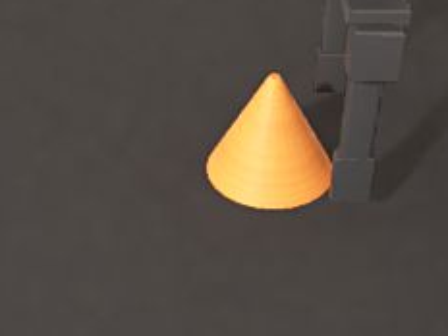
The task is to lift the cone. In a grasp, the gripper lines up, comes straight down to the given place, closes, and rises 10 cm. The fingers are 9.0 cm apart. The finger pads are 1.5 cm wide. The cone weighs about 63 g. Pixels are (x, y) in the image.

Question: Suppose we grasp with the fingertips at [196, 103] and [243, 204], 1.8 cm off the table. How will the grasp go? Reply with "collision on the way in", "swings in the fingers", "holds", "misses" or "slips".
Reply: slips
